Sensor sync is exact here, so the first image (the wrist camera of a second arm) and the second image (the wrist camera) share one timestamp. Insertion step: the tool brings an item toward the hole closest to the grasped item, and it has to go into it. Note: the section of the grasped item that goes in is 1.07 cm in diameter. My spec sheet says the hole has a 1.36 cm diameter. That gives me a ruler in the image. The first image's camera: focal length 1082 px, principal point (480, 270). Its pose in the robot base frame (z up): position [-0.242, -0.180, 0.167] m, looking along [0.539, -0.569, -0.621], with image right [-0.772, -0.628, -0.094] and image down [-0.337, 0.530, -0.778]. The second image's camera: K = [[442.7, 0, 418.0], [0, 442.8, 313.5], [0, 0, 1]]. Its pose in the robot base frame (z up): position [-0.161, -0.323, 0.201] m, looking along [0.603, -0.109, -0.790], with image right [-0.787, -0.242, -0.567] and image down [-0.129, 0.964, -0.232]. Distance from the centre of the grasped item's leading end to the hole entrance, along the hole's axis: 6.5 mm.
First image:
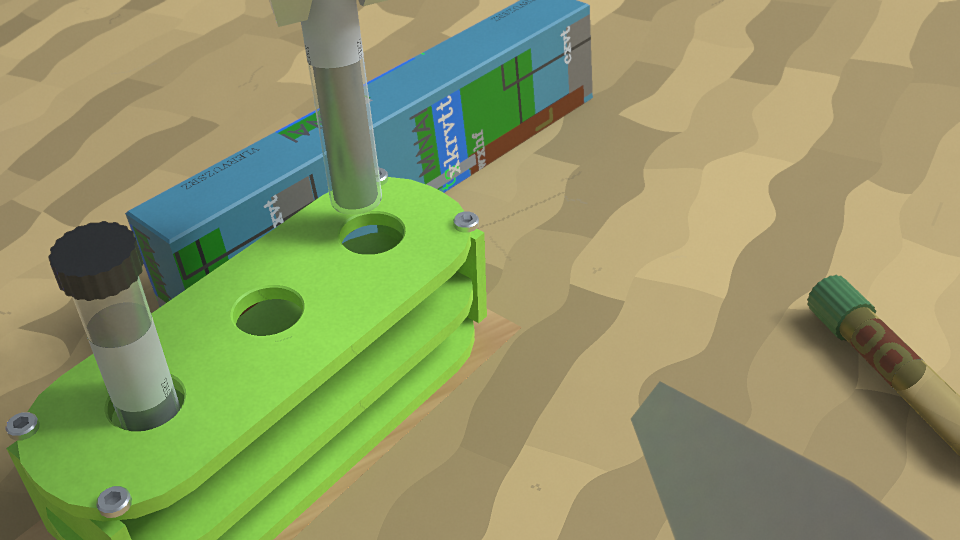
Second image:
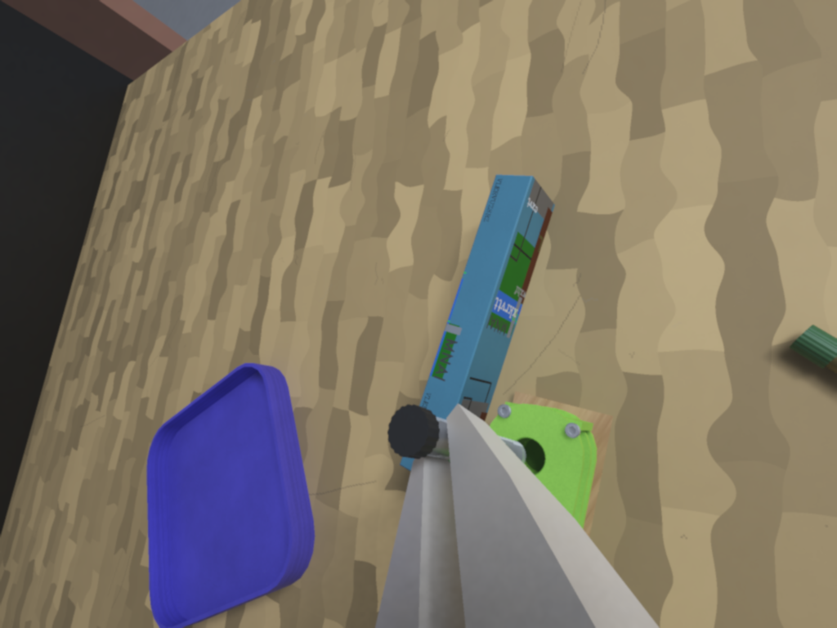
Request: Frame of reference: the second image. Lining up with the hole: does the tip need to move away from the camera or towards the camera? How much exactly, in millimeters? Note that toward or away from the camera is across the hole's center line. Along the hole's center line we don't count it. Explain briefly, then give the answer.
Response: The second image: tip at (513, 455), hole at (526, 456)
The first image: tip at (357, 203), hole at (371, 232)
Let g be the gap along the axis, d the offset away from the second image's camera, and s the offset downward in the second image
s ≈ -1.1 mm
In the second image it looks 4.6 mm out along the axis: 0.29 g + 0.96 d + 0.01 s = 4.6
In the first image it looks 6.3 mm out along the axis: 0.77 g + 0.23 d - 0.59 s = 6.3
Solving: g = 6.5 mm, d = 2.8 mm
Answer: Towards, 2.8 mm
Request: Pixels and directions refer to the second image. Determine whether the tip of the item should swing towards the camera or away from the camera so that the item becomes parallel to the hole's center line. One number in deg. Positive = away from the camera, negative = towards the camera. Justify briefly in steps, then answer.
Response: Tip at (513, 455)
50 mm back along its center line: (438, 437)
If it were straight, that would be at (455, 464)
The difference has a component of 13.2 px away from the camera
At about 3.23 px/mm, that's 13.2 / 3.23 = 4.1 mm
Its rear end leans asin(4.1 / 50) = 5° that way, so its tip points towards the camera
Answer: 5
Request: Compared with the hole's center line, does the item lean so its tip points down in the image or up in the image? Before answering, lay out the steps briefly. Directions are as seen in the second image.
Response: Tip at (513, 455)
50 mm back along its center line: (438, 437)
If it were straight, that would be at (455, 464)
The difference has a component of 29.9 px up in the image
At about 3.78 px/mm, that's 29.9 / 3.78 = 7.9 mm
Its rear end leans asin(7.9 / 50) = 9° that way, so its tip points down in the image
Answer: Down
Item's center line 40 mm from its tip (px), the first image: (329, 16)
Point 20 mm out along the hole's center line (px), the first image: (362, 154)
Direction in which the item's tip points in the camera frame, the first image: [0.07, 0.85, 0.53]
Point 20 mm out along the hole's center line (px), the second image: (509, 459)
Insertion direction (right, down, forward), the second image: [0.50, 0.22, 0.84]
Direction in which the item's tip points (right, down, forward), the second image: [0.58, 0.34, 0.74]
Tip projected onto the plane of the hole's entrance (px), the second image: (518, 454)
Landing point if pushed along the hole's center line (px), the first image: (360, 227)
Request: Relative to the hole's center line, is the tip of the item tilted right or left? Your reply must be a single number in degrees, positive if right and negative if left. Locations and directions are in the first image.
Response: 1
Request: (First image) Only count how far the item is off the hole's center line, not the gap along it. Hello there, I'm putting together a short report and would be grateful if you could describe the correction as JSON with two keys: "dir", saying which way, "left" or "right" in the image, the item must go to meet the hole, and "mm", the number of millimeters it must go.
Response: {"dir": "right", "mm": 2.3}
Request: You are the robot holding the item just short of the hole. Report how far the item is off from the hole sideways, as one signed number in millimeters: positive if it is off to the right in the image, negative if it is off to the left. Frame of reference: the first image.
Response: -2.3 mm
